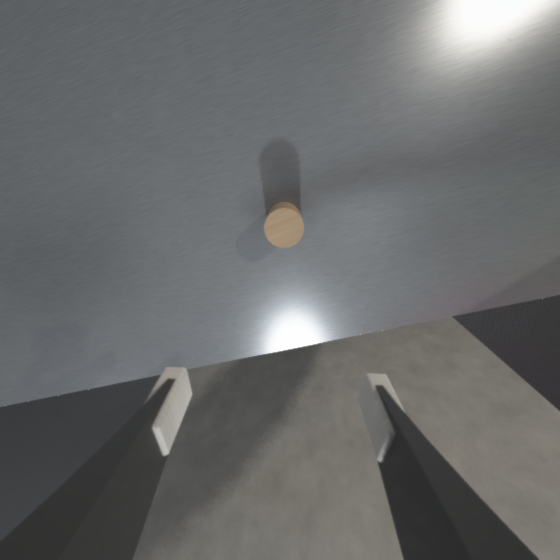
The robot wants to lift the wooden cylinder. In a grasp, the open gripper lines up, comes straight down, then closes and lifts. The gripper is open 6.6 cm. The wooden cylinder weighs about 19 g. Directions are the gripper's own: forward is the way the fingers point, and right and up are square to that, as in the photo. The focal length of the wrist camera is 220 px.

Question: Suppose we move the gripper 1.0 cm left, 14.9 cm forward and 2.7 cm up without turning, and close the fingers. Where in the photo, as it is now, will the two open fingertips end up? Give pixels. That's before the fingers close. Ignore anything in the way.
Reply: (234, 223) and (305, 225)

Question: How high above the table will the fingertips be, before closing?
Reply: 1.4 cm

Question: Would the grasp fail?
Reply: No
